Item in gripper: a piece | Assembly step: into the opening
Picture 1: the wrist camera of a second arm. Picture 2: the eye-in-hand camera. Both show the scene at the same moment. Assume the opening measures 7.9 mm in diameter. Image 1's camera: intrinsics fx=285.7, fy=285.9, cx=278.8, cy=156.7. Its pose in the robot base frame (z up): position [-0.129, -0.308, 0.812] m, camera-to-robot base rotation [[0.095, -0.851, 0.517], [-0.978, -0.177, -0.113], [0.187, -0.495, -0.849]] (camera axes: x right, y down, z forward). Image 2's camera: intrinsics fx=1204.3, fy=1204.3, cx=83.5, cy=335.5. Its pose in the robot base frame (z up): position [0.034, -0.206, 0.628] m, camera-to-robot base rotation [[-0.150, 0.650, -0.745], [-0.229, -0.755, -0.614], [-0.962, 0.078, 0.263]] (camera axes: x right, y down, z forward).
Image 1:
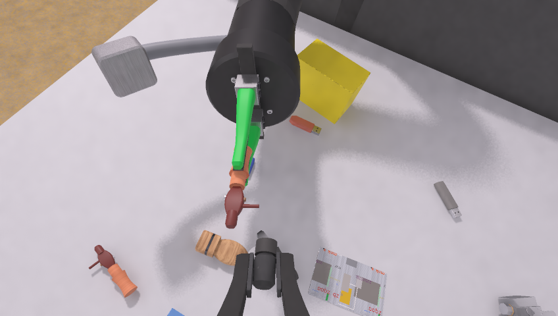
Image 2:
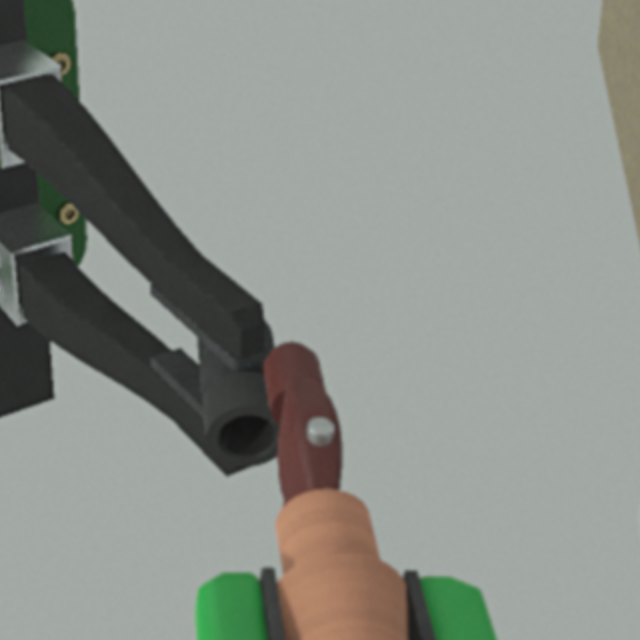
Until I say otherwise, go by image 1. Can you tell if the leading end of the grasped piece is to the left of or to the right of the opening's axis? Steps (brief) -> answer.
Tip at (230, 226), opening at (266, 242)
Gap along the axis ≈ 9.4 mm
Pushed straight in, it lands at (227, 242)
Its miss has a component of 38.6 px to the left
Scale that way ≈ 1.78 px/mm
Offset = 38.6 / 1.78 = 21.7 mm
Answer: left
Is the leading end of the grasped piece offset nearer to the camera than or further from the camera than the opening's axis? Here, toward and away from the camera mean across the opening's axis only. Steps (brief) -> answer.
Image 1: tip at (230, 226), opening at (266, 242)
Image 2: tip at (289, 357), opening at (247, 437)
Let g be the gap along the axis, d the offset away from image 1's camera, and s the offset to the right in image 1
s ≈ -21.7 mm
In image 1 it looks 6.9 mm out along the axis: 0.92 g - 0.38 d - 0.03 s = 6.9
In image 2 it looks 6.4 mm across the axis (right is positive): 1.0 d - 0.01 s = 6.4
Solving: g = 9.3 mm, d = 6.2 mm
Answer: further
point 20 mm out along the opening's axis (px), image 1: (269, 210)
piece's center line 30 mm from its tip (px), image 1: (237, 184)
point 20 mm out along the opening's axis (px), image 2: (262, 544)
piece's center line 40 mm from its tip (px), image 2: (340, 614)
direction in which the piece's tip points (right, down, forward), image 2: [0.01, -0.61, 0.79]
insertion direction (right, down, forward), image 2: [0.01, -0.62, 0.78]
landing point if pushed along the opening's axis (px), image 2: (281, 311)
